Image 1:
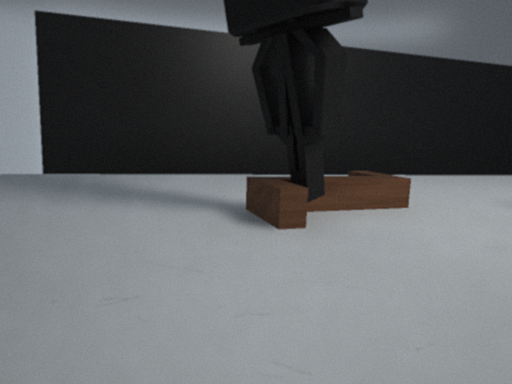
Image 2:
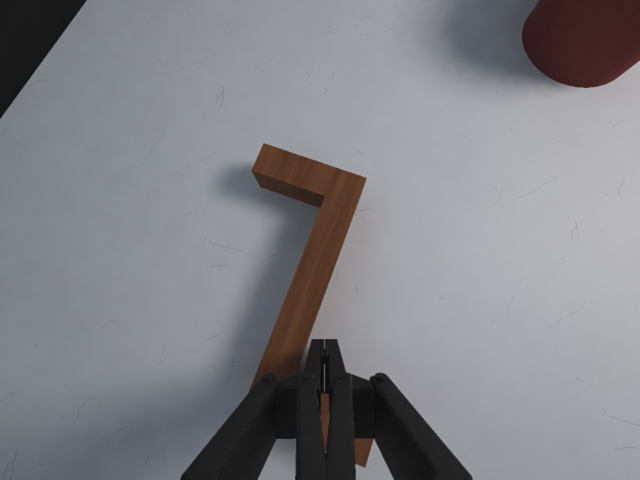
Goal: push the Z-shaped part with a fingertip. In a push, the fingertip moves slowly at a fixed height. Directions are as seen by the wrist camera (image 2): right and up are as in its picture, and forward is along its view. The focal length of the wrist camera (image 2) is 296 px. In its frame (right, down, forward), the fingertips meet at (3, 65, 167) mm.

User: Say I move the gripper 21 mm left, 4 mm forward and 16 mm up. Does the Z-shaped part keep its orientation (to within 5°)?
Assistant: No

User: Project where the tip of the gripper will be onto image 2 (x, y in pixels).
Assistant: (287, 325)

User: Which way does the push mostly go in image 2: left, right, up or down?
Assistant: left

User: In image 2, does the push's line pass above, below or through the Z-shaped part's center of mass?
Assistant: Below it

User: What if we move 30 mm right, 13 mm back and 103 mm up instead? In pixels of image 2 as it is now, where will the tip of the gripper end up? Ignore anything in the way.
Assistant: (381, 167)

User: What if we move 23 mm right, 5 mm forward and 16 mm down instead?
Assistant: (364, 380)
